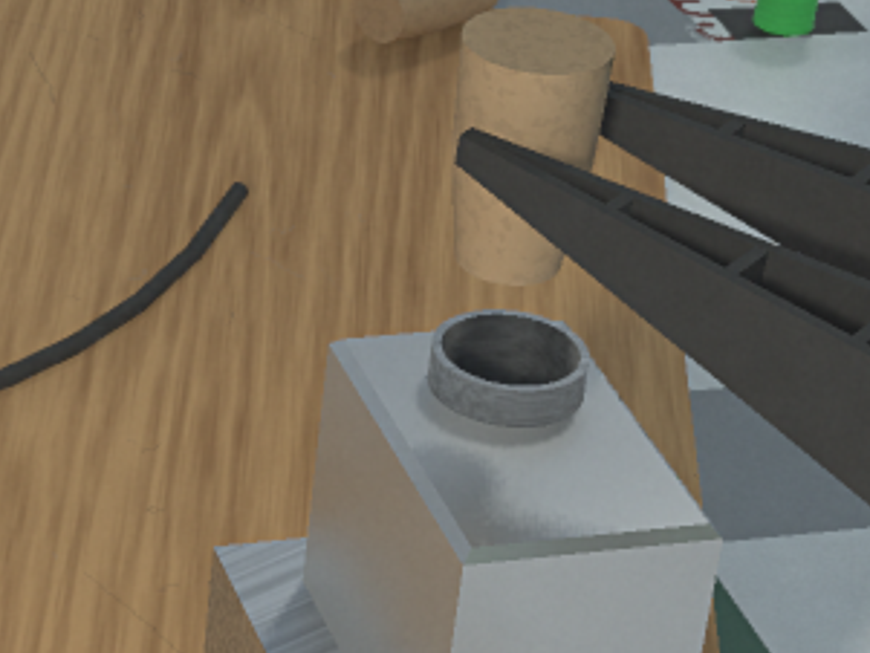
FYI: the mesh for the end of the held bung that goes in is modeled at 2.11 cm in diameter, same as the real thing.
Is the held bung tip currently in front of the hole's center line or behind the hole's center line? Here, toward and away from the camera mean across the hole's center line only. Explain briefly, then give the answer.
Leading end at (507, 258), hole at (510, 349)
Gap along the axis ≈ 18.7 mm
Pushed straight in, it lands at (492, 364)
Its miss has a component of 17.0 px toward the viewer
Scale that way ≈ 3.27 px/mm
Offset = 17.0 / 3.27 = 5.2 mm
Answer: In front
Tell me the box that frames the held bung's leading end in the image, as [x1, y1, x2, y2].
[454, 232, 560, 285]
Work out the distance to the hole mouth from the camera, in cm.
53.1 cm
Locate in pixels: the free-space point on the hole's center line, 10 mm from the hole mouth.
(518, 294)
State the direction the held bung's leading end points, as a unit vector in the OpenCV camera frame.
[-0.05, 0.85, 0.52]
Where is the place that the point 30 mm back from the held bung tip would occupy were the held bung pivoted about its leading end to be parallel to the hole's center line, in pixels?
(532, 81)
